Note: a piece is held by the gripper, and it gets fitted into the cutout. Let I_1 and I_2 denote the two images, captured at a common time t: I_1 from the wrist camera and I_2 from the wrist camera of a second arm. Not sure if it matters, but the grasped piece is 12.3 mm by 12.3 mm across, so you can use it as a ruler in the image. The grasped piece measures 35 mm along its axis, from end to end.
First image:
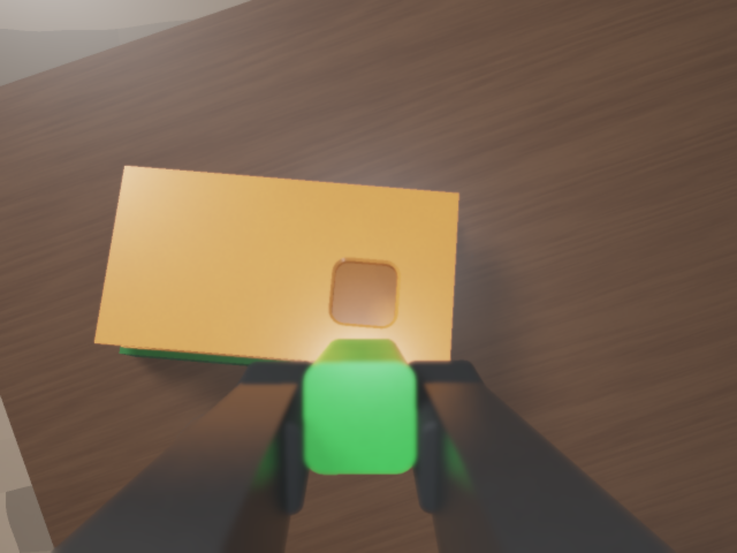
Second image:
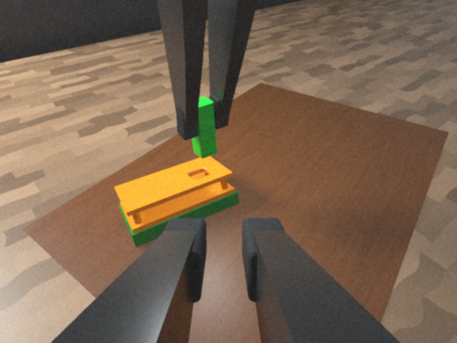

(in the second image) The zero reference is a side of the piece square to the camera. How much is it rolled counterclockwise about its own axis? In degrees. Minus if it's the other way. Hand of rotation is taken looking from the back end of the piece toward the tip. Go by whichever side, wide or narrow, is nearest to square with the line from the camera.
28.3

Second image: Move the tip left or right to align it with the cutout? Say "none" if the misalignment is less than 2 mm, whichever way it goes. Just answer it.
Left

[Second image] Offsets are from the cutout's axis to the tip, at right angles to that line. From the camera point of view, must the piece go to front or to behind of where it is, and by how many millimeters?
To behind, 17 mm

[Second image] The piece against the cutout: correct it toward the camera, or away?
away

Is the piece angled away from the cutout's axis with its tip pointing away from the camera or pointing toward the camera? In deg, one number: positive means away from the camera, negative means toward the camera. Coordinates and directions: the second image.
8.1

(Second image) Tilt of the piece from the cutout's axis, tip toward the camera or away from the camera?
Away

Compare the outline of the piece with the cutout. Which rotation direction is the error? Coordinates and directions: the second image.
Counterclockwise

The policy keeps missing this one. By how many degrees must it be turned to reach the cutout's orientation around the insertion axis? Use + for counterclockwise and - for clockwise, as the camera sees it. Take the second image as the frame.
-5.1°
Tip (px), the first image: [362, 374]
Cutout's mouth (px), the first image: [364, 292]
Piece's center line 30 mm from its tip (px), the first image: [360, 409]
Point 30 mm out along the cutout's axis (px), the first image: [366, 264]
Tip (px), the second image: [205, 151]
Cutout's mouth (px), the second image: [198, 173]
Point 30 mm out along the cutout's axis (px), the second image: [191, 135]
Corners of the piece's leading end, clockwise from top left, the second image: [192, 151], [208, 145], [218, 152], [202, 159]
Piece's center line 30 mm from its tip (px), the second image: [200, 109]
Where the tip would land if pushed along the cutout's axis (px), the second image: [210, 182]
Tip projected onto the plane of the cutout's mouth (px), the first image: [362, 375]

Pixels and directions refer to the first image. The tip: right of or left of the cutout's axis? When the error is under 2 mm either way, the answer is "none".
none

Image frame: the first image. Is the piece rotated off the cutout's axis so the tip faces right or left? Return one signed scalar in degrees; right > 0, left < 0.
0.7
